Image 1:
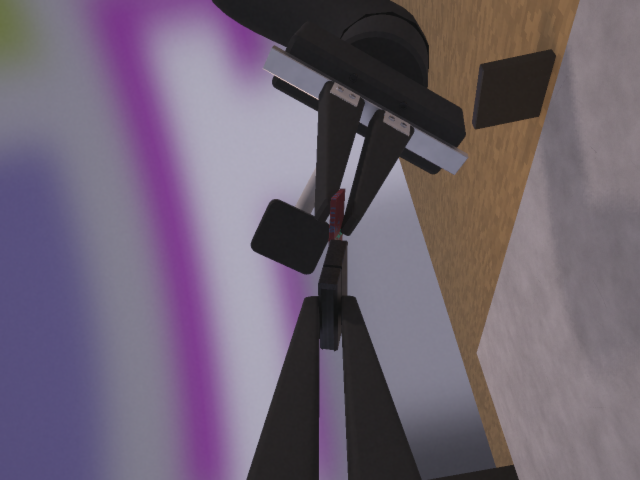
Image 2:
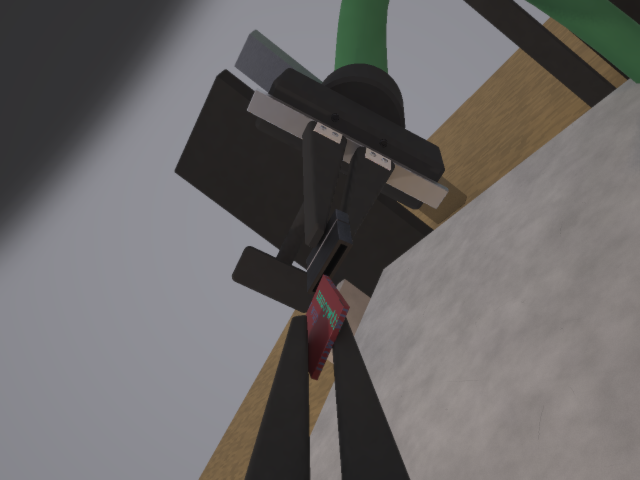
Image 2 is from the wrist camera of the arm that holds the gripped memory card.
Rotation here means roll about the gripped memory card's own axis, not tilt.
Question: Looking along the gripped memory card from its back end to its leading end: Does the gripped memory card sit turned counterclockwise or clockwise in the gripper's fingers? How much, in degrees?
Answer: 25.9° clockwise

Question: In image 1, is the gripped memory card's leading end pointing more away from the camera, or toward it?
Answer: toward

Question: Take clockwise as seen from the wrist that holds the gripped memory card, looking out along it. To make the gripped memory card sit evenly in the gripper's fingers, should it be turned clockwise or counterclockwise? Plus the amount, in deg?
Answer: 25.9° counterclockwise
